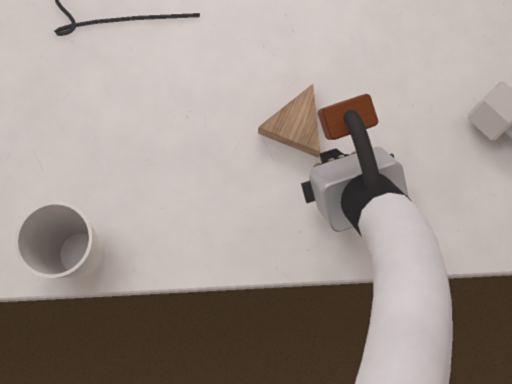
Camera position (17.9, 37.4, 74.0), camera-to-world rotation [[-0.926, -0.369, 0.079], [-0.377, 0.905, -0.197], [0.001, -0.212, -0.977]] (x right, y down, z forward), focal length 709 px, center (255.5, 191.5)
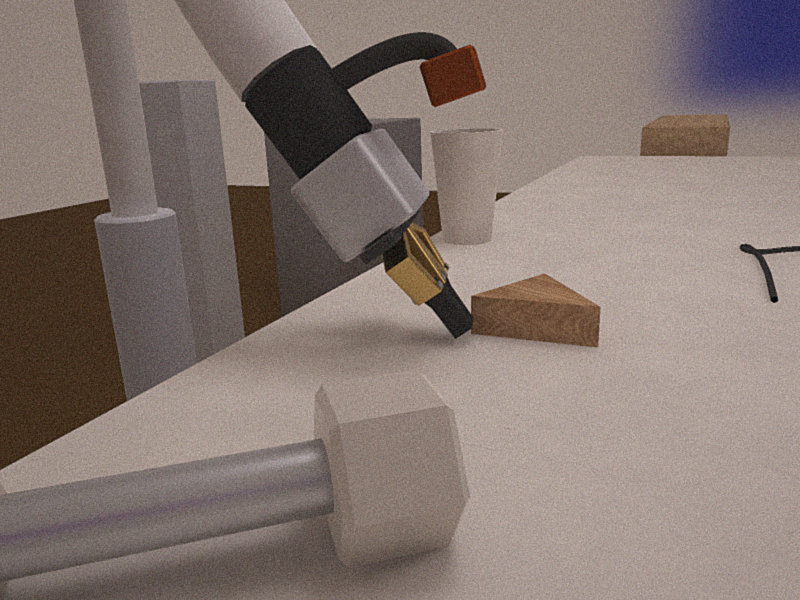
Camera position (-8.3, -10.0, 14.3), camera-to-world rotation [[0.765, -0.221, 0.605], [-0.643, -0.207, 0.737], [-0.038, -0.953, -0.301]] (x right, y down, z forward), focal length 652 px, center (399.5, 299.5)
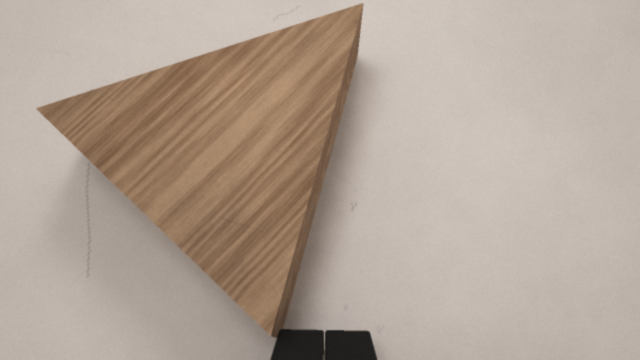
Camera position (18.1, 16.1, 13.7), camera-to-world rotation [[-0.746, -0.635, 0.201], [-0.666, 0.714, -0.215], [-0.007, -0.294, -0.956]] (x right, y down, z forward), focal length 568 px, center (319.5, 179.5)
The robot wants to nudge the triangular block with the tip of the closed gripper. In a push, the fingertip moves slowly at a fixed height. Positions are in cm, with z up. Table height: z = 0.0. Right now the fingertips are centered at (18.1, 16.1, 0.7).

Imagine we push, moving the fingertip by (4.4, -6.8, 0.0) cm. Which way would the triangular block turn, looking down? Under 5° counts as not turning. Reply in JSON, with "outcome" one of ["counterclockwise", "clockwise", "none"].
{"outcome": "none"}

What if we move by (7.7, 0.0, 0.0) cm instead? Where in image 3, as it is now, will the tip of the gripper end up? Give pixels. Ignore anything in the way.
(89, 135)

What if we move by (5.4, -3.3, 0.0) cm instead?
(252, 101)

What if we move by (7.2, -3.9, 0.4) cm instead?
(211, 33)
